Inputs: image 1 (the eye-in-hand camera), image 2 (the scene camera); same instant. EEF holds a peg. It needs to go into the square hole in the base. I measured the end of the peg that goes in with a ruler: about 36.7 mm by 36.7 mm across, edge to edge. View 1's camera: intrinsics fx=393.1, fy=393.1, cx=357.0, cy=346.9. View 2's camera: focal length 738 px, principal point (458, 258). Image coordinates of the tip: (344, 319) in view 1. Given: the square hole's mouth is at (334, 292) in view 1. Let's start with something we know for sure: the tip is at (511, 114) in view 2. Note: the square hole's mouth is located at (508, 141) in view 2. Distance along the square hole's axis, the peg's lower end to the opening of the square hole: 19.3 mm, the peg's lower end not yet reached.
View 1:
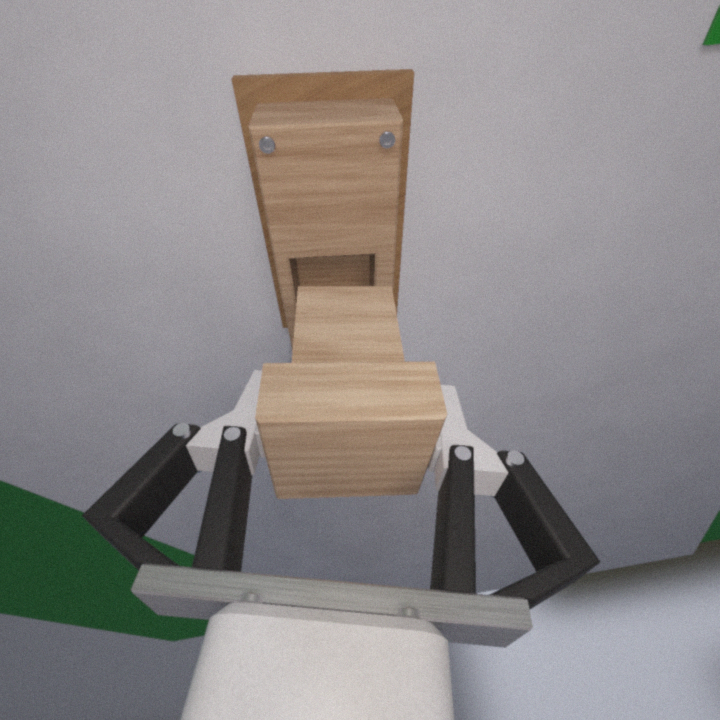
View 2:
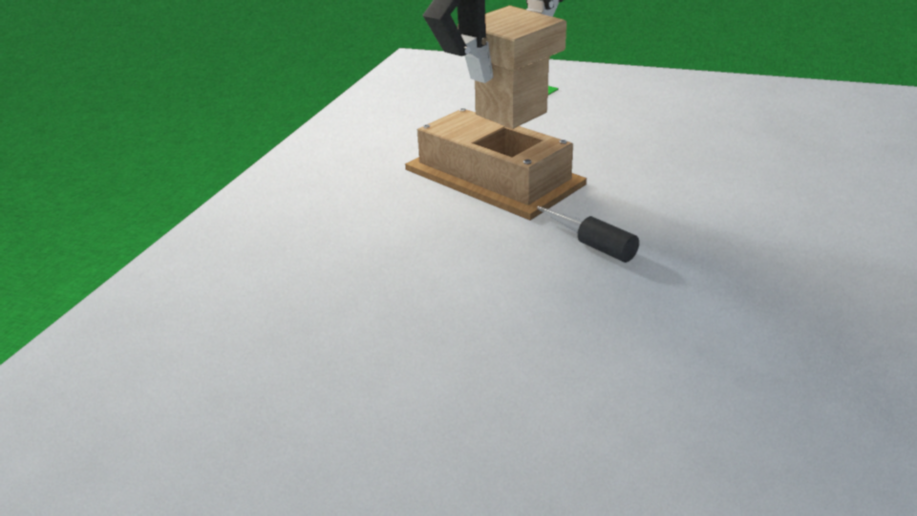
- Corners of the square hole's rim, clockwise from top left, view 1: (288, 260), (375, 255), (374, 320), (299, 324)
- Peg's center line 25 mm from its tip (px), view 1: (346, 363)
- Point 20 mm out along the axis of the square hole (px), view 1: (336, 321)
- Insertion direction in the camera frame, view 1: [-0.07, -0.71, 0.70]
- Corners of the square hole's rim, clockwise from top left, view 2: (472, 142), (504, 126), (544, 139), (511, 156)
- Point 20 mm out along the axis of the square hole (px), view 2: (508, 115)
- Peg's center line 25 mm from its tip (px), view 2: (511, 81)
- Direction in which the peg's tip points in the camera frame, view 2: [0.03, 0.82, 0.58]
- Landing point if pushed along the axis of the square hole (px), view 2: (511, 139)
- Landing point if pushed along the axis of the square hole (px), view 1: (342, 291)

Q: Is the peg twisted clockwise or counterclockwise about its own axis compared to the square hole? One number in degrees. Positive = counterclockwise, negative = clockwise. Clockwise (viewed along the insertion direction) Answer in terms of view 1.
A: -3

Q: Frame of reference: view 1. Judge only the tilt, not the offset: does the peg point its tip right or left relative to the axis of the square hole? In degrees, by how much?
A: 1° right
